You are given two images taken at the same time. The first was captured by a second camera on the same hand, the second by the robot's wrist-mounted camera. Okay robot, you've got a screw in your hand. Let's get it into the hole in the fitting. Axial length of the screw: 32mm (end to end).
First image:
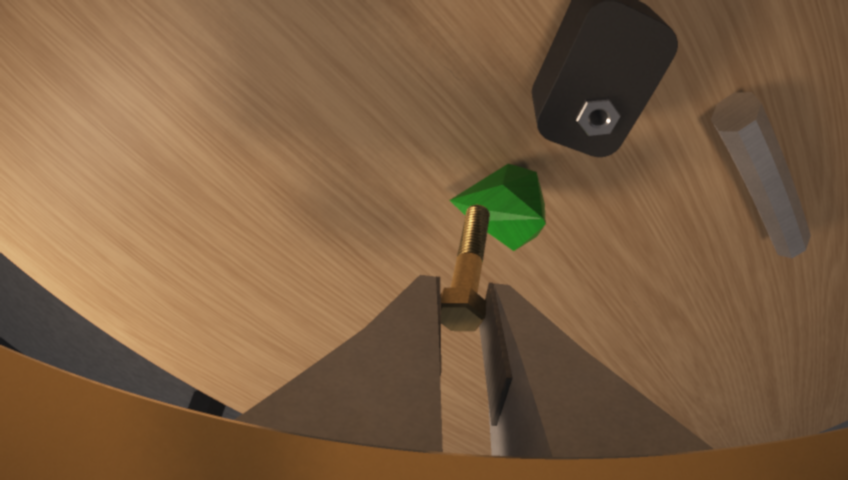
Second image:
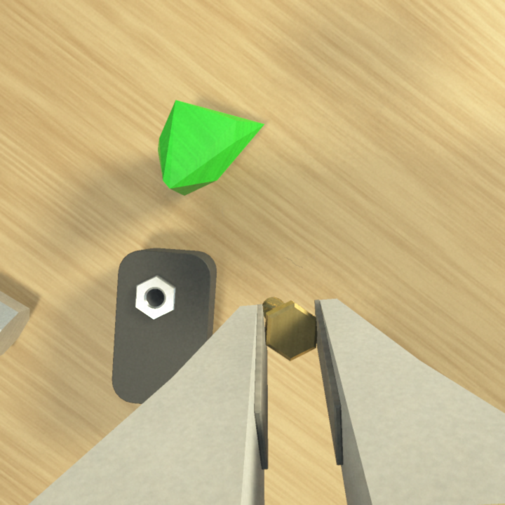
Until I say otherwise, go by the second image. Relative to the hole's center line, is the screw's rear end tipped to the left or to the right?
Right

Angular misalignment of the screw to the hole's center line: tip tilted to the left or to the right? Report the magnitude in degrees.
Left, 5°

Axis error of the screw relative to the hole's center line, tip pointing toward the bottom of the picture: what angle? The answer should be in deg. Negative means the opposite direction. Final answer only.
1

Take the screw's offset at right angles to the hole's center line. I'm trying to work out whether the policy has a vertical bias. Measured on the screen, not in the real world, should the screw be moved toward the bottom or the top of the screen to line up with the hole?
Bottom
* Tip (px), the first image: [478, 213]
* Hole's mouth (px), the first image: [599, 118]
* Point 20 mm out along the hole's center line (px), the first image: [610, 150]
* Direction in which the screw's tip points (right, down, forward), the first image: [0.20, -0.69, 0.69]
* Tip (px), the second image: [272, 308]
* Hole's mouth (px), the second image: [154, 297]
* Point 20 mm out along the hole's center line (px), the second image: [141, 306]
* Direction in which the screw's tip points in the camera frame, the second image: [-0.07, -0.02, 1.00]
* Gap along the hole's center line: 0.058 m
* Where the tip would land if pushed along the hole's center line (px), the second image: [268, 282]
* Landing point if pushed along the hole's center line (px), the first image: [482, 100]
